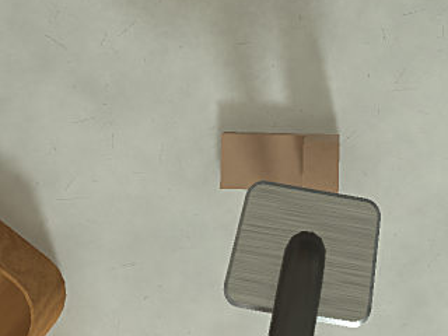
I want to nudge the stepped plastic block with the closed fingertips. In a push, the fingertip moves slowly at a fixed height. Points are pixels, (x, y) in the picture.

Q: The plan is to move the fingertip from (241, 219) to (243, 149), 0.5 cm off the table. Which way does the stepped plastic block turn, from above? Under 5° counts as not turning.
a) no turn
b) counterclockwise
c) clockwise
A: c
